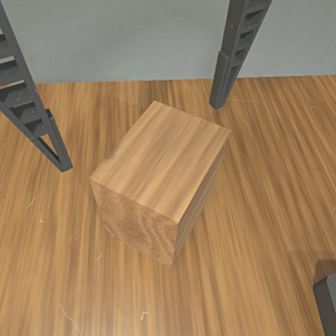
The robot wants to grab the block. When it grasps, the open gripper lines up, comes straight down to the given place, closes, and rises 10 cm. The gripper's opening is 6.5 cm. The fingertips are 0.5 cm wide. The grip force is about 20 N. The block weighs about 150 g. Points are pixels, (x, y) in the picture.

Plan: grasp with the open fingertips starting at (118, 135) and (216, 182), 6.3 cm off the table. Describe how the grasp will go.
It's held firmly, and lifts cleanly.
